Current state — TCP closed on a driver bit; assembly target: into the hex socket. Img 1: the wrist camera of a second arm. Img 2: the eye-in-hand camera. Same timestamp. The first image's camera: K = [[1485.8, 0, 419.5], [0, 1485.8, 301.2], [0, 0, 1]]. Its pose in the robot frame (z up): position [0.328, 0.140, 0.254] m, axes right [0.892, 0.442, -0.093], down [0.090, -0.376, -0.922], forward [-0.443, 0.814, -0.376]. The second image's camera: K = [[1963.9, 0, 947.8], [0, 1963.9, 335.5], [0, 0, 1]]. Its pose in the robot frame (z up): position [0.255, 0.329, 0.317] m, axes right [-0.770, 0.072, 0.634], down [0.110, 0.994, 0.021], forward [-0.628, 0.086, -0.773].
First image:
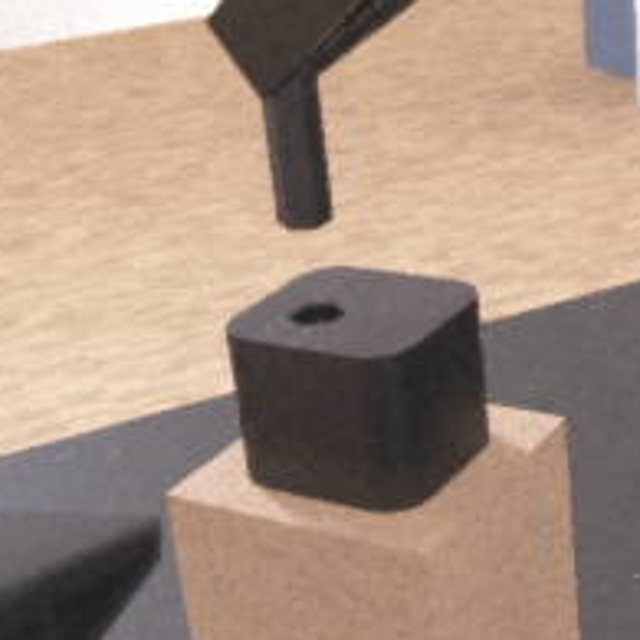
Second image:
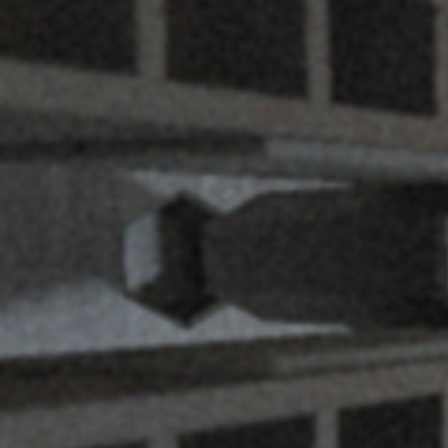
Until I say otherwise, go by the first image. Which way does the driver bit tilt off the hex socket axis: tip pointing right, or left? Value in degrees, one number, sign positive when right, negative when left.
0
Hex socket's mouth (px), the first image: (317, 312)
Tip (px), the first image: (306, 224)
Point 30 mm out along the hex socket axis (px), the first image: (295, 138)
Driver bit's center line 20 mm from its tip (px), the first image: (290, 103)
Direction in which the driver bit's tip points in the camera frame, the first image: [0.09, 0.92, 0.37]
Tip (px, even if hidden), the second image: (258, 257)
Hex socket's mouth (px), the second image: (185, 259)
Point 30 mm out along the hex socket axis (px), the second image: (336, 255)
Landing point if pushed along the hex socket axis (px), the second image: (186, 259)
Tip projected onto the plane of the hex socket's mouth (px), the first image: (317, 312)

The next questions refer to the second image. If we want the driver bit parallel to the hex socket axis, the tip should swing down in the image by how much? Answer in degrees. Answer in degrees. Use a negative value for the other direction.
0

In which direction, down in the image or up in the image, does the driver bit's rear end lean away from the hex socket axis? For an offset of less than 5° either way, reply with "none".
none
